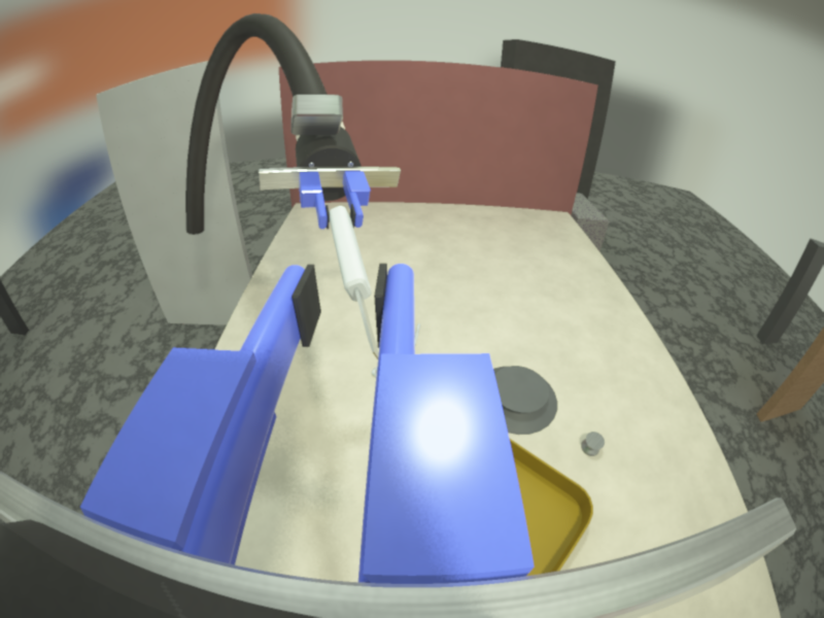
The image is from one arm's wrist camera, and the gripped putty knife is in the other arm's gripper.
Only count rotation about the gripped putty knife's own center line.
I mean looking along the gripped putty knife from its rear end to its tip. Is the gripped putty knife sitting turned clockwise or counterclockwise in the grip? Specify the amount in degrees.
clockwise, 26 degrees
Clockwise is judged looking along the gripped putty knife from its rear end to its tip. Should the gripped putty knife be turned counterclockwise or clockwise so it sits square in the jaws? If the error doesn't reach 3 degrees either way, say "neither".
counterclockwise
